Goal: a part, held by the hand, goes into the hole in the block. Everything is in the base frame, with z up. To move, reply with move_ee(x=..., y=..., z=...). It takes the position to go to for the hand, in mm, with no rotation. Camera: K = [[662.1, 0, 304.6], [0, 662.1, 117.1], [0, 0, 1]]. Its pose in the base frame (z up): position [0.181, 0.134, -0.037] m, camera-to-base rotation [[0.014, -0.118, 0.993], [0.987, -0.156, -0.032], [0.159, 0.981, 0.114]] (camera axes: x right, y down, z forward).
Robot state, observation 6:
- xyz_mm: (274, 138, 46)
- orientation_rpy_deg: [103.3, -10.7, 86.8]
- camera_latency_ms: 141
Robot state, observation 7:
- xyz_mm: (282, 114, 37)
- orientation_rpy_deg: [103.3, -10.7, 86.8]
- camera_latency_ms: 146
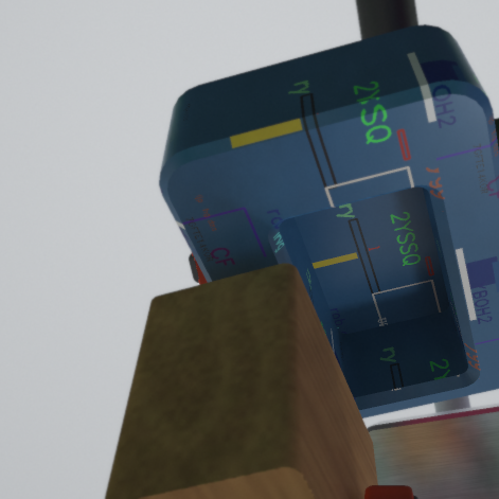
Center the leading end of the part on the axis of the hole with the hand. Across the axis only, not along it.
move_ee(x=280, y=138, z=33)
